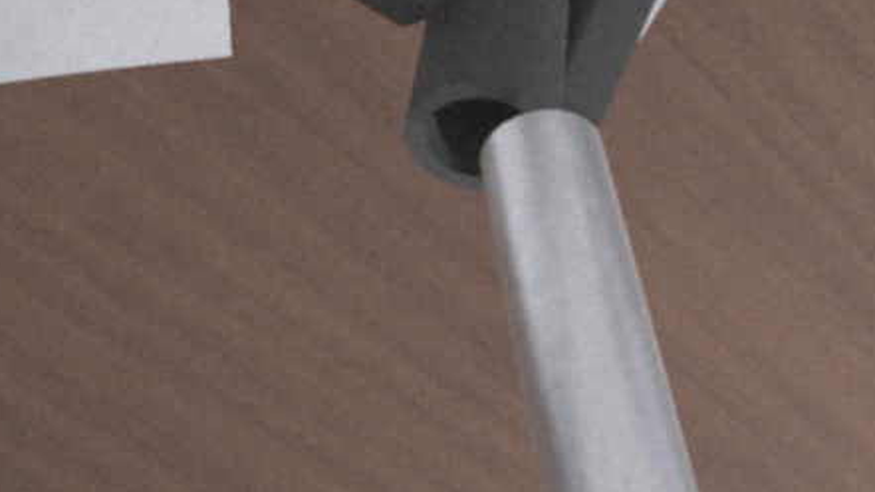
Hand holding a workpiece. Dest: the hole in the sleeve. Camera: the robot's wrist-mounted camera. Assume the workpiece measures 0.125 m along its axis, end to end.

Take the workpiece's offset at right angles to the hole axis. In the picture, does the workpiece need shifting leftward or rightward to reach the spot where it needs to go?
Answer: It needs shifting leftward.
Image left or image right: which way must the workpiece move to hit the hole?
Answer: Image left
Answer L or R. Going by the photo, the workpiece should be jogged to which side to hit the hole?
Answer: L
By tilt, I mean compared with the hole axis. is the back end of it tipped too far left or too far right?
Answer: right
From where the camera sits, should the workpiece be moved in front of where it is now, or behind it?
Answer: behind
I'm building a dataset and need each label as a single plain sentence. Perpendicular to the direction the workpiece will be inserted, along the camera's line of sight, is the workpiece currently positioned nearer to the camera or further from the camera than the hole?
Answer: It is positioned nearer to the camera.
